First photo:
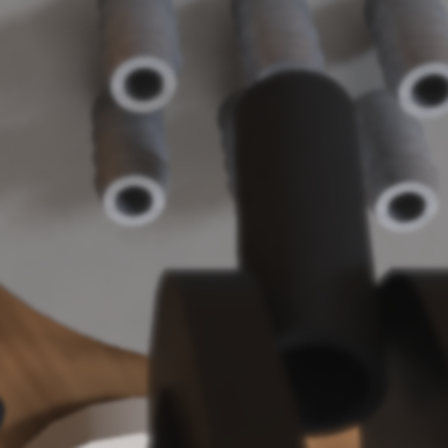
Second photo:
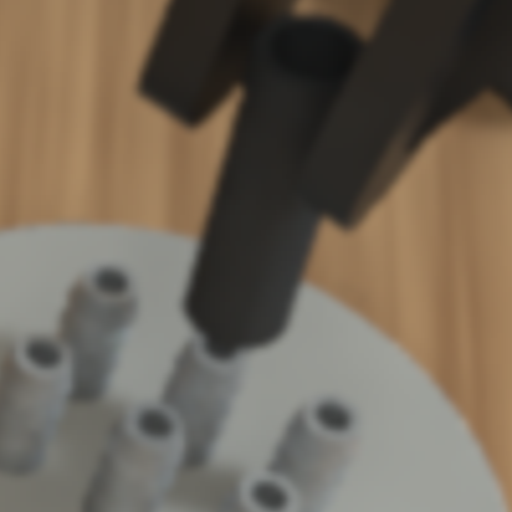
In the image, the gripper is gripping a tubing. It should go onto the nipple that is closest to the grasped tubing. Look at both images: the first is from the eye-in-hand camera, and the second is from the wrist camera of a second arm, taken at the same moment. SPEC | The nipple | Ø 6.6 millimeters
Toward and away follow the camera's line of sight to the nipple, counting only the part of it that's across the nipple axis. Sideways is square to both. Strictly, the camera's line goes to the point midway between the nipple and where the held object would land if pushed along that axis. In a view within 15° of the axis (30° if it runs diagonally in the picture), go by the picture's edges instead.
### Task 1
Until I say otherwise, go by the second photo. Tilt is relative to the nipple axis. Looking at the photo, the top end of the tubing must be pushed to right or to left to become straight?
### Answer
right
